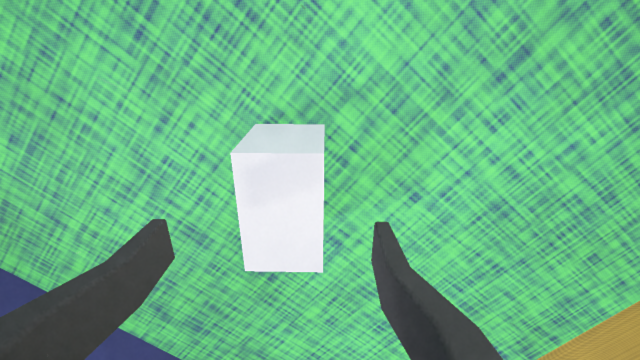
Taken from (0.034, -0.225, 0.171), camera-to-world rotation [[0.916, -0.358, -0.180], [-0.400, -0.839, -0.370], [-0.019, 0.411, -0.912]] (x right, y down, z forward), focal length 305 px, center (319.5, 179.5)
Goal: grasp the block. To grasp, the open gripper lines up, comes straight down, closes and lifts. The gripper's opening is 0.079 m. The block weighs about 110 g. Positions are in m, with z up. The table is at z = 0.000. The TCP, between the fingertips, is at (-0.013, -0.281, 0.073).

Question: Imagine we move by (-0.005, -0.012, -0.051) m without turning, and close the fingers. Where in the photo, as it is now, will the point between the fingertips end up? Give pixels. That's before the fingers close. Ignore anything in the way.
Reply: (288, 205)

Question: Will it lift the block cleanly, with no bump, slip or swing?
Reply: Yes

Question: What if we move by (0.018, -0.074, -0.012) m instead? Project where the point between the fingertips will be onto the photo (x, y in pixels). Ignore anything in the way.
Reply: (374, 327)

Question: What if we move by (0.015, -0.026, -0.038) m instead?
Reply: (331, 227)

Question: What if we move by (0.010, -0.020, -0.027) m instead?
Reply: (317, 233)

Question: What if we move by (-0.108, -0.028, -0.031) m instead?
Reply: (137, 306)
